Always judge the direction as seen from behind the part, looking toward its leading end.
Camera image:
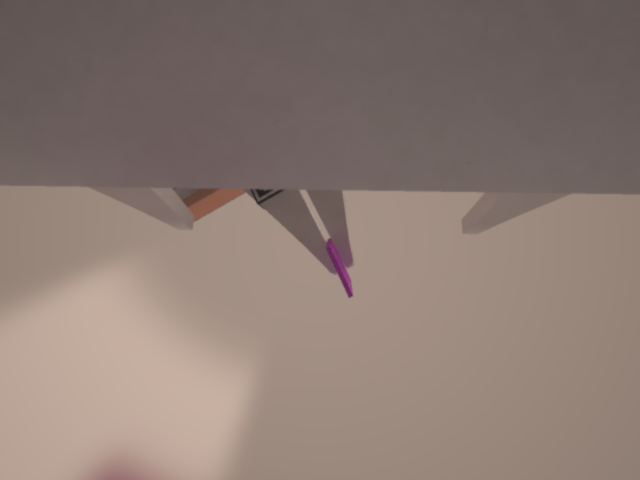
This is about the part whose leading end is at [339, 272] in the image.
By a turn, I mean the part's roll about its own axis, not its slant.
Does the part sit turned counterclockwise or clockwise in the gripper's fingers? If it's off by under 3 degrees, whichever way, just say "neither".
counterclockwise
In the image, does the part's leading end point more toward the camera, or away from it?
toward
